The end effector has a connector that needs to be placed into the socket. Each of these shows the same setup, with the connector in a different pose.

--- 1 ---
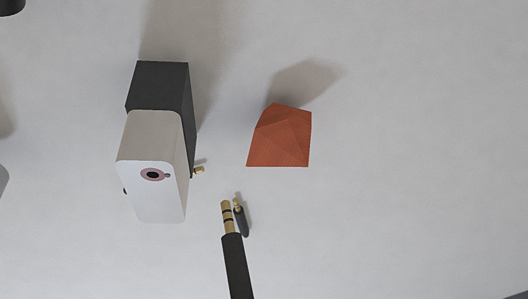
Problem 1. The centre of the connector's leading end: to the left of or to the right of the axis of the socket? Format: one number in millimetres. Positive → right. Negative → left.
25.8
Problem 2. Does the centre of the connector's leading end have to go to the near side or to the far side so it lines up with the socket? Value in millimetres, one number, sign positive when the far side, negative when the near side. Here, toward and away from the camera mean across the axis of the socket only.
-6.5
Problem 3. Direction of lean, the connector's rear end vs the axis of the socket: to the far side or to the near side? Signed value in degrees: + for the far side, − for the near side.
-3

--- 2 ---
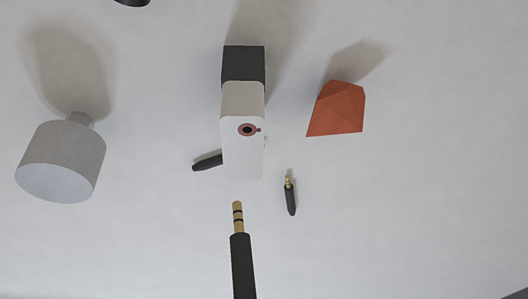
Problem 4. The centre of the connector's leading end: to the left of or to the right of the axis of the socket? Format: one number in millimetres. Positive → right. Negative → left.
-3.5
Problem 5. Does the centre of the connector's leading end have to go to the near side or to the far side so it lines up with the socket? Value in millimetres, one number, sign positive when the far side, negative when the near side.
0.9
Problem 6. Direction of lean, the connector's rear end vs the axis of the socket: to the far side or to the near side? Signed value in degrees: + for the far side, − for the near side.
-1

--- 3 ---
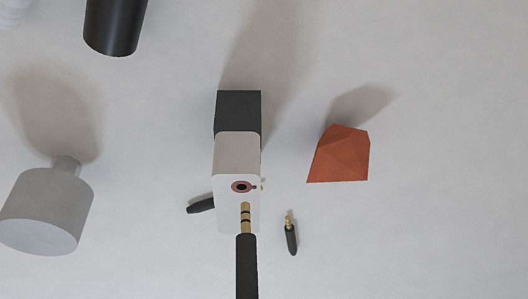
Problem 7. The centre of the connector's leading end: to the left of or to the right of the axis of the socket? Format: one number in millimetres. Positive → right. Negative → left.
1.6
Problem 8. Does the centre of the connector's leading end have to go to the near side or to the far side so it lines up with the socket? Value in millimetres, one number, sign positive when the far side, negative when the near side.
3.7
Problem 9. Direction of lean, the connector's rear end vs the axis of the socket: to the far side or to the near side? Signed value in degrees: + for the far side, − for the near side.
0

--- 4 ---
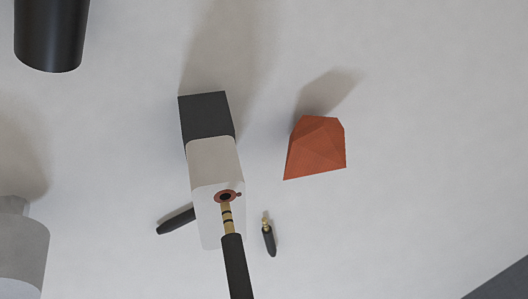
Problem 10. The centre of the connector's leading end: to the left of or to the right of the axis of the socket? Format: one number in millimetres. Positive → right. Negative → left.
-0.6
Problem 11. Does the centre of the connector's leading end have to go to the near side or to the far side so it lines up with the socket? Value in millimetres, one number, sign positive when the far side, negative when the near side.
-2.6
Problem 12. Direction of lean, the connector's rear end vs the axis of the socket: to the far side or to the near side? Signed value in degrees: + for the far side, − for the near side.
2

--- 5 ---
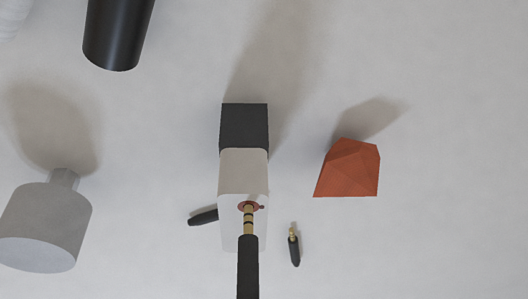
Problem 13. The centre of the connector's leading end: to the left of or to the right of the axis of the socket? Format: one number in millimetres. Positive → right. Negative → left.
0.0
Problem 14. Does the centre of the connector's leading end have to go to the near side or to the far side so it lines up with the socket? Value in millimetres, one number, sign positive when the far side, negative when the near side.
1.3
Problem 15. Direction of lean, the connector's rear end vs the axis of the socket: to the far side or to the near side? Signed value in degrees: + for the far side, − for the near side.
-3

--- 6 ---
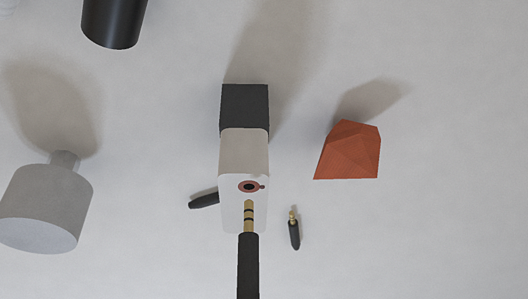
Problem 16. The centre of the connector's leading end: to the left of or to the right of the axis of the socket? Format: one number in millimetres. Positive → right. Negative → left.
0.0
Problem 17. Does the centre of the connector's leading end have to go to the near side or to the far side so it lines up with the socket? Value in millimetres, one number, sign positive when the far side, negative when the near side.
0.0
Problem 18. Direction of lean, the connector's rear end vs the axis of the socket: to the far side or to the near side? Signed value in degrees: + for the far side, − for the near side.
0
